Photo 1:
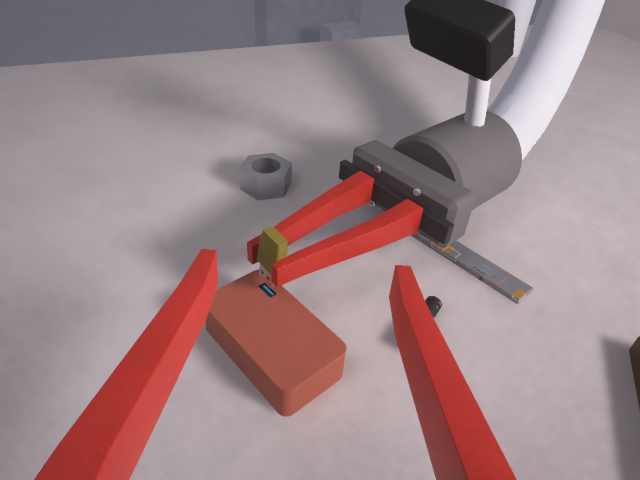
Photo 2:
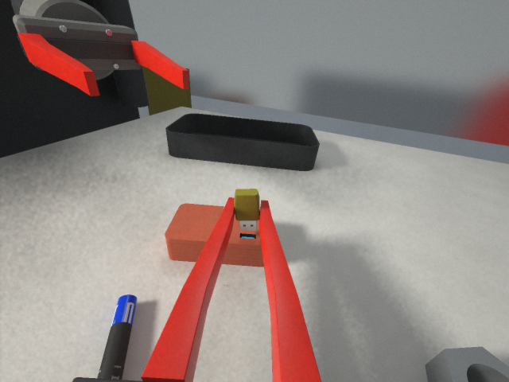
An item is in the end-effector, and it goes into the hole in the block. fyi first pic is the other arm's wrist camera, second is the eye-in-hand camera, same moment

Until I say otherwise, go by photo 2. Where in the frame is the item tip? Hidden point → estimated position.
[248, 228]
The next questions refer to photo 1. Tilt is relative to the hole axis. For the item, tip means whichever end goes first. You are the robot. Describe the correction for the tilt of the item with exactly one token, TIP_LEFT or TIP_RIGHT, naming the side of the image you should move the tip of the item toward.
TIP_RIGHT
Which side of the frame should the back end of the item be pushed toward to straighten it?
Left
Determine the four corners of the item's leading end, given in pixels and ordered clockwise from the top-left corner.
[257, 275], [264, 272], [276, 285], [270, 288]
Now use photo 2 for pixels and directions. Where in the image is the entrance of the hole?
[248, 236]
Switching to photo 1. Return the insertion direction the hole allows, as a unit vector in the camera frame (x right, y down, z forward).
[-0.05, 0.77, 0.63]
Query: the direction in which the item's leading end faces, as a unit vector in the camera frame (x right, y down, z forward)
[-0.20, 0.75, 0.63]
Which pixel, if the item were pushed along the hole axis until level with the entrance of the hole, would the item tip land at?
[267, 289]
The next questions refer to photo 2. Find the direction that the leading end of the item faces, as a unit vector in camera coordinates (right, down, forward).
[0.03, 0.79, 0.61]
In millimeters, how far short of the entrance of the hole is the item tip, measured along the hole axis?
8 mm
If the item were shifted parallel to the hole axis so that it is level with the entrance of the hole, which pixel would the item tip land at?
[248, 236]
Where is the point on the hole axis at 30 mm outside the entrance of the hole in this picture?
[250, 204]
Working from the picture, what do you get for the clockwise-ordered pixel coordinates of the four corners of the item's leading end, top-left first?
[240, 226], [256, 226], [256, 230], [240, 230]
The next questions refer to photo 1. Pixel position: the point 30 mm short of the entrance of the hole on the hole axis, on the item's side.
[266, 250]
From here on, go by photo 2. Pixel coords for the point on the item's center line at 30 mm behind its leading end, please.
[246, 197]
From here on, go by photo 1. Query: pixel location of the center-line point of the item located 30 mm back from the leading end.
[274, 241]
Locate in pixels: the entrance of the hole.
[267, 289]
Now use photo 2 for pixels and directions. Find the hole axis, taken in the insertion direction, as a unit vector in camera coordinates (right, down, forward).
[-0.08, 0.84, 0.53]
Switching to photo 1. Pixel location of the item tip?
[267, 280]
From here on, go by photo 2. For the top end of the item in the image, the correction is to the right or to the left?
right
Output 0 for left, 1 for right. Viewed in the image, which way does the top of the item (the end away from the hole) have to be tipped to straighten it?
1
